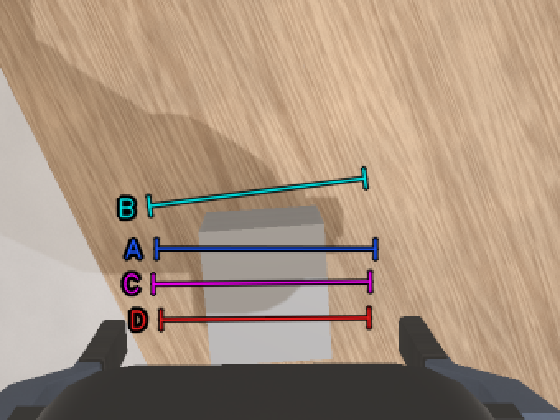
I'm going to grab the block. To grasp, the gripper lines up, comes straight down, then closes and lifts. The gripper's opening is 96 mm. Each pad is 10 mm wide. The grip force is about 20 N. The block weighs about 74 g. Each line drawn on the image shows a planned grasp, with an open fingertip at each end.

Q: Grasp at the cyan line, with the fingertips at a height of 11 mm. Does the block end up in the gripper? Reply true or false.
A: false
